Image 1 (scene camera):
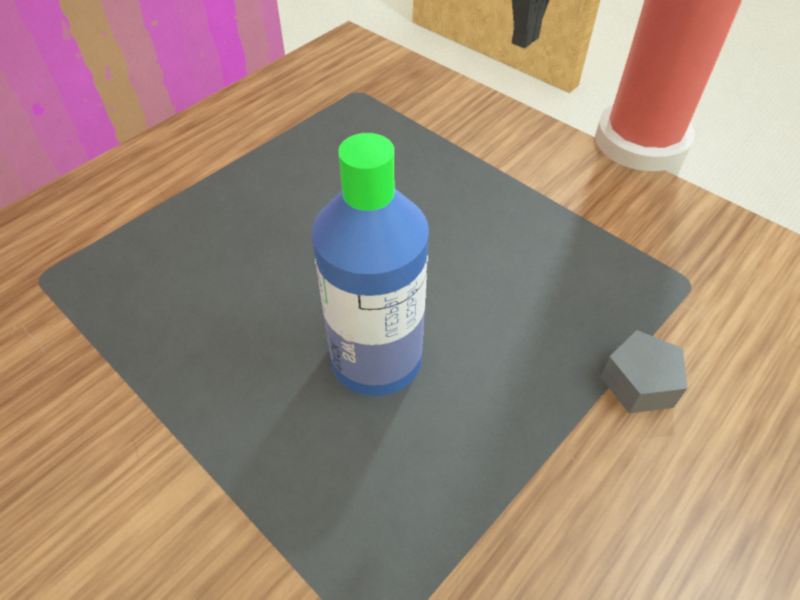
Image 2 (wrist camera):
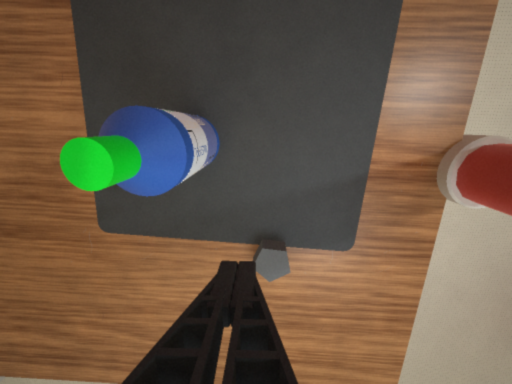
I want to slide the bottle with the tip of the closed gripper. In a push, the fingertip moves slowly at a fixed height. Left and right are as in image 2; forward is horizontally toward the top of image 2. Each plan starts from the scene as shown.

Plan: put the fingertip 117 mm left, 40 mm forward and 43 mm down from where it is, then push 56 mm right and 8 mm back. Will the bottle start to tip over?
Yes

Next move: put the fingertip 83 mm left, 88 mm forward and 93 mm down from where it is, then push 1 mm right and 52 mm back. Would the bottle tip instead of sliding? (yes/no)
yes

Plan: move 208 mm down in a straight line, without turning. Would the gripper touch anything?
No

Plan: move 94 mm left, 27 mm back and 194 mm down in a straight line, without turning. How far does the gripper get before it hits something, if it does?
About 138 mm

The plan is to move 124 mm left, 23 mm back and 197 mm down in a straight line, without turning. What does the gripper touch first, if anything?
The bottle
